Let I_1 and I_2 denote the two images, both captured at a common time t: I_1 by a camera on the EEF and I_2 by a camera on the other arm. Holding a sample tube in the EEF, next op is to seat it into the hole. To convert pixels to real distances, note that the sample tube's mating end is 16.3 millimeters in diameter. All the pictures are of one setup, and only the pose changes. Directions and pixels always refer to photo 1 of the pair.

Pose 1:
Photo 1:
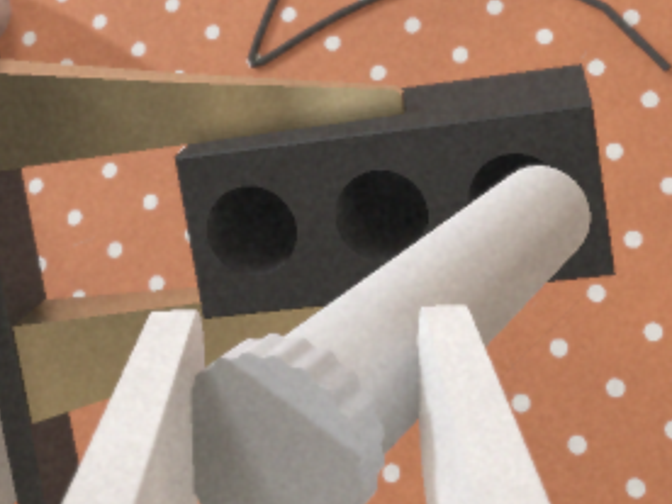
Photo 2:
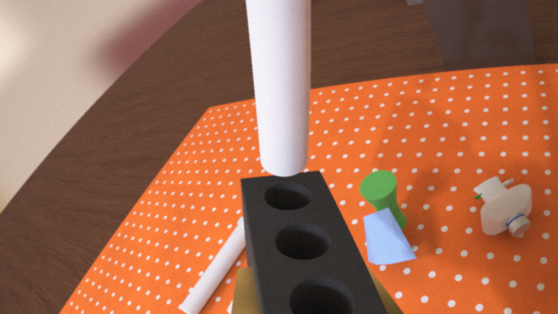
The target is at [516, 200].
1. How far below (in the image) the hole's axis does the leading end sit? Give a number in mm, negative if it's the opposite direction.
-1.0
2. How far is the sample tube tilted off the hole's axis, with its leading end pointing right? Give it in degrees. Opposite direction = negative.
+16
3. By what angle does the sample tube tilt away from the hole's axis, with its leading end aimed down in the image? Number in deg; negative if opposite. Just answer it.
+1
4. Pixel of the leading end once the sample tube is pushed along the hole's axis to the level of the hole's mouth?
[542, 195]

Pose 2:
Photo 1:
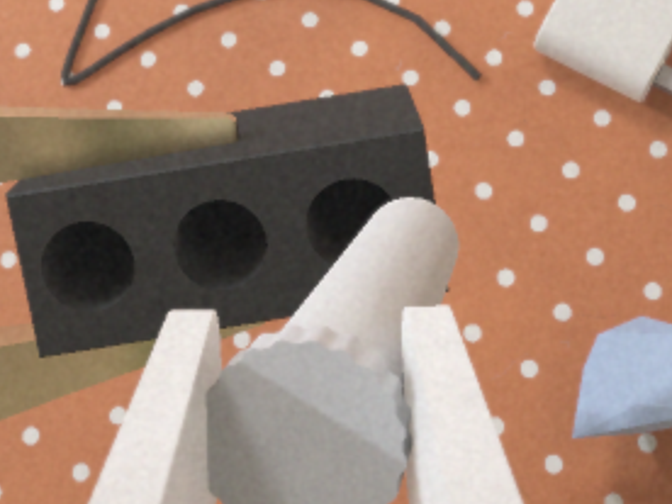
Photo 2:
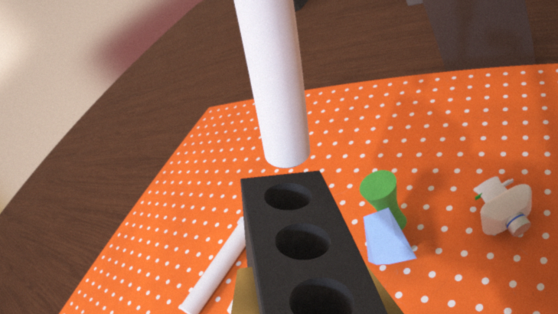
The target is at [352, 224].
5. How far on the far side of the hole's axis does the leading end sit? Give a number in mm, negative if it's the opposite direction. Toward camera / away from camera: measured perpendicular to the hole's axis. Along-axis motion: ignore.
+2.0
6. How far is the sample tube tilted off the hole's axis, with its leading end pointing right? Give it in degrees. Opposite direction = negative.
+9
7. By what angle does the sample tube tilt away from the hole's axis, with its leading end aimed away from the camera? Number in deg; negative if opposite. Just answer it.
+8
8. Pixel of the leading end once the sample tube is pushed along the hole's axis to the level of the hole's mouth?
[407, 225]

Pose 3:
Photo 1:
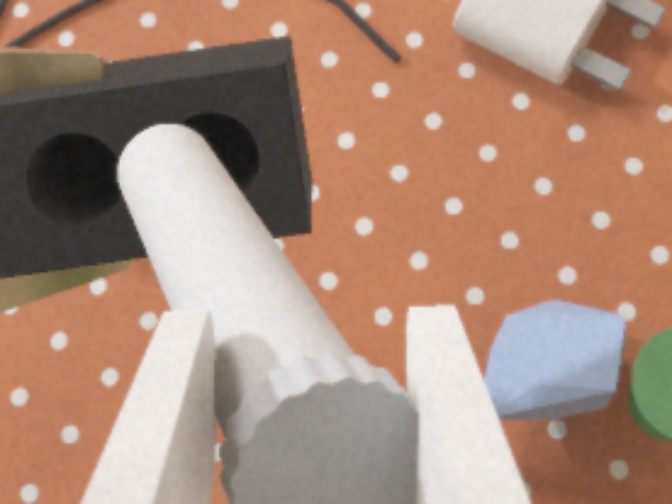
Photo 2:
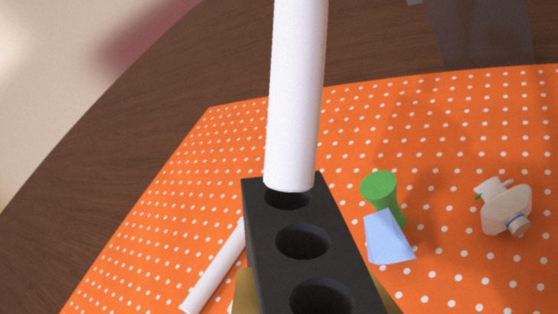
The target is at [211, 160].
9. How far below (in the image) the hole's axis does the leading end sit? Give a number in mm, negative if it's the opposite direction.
-0.3
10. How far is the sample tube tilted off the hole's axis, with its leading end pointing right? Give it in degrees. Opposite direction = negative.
-16
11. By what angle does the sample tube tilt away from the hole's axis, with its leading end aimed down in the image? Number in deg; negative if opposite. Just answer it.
-6
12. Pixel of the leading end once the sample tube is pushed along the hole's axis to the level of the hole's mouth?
[171, 158]
